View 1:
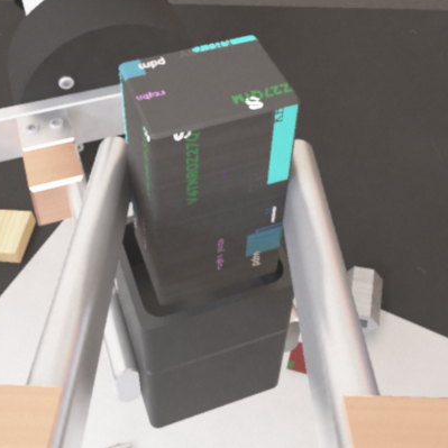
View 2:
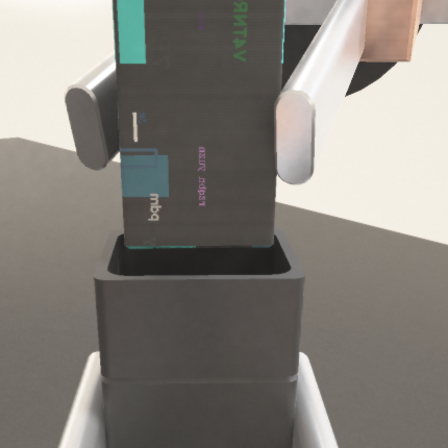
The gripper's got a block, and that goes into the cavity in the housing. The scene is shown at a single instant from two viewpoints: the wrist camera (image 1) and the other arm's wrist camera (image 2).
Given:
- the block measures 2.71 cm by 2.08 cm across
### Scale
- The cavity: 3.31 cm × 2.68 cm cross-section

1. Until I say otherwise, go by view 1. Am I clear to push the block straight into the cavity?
No. Move the block 2.5 mm farther from the camera. Then slide it straight in.

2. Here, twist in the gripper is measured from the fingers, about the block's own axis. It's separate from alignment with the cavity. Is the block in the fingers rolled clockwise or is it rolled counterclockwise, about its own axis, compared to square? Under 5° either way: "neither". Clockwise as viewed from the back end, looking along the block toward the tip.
Counterclockwise
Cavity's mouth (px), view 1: [200, 250]
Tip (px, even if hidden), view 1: [204, 252]
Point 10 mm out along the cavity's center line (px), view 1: [200, 224]
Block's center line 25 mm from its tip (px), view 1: [205, 178]
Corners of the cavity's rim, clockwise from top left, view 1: [116, 226], [243, 191], [289, 277], [148, 321]
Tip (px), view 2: [198, 232]
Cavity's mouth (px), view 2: [198, 251]
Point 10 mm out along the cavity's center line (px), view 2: [198, 200]
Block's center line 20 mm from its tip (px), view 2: [197, 126]
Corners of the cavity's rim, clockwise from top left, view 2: [119, 231], [273, 230], [294, 274], [104, 276]
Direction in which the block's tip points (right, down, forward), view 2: [0.00, 0.91, 0.41]
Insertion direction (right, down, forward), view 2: [0.00, 0.91, 0.41]
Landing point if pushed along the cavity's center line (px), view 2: [198, 246]
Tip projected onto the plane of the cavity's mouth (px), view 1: [203, 260]
